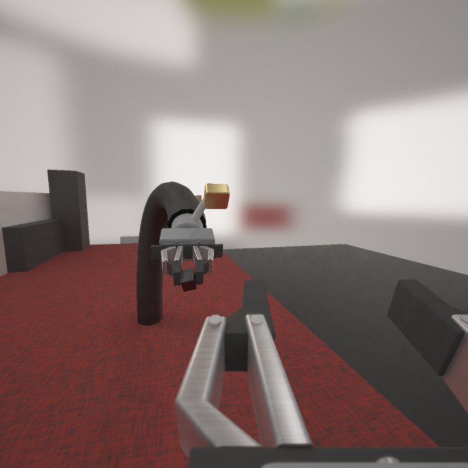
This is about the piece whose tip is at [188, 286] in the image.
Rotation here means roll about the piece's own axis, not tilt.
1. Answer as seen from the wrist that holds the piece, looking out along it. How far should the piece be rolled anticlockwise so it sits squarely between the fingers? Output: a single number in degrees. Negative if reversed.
13
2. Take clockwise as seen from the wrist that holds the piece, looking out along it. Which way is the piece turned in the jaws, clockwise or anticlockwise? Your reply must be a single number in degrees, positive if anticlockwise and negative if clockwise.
-13
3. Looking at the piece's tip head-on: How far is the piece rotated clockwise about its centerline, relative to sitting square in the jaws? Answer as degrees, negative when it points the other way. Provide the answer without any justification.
-13
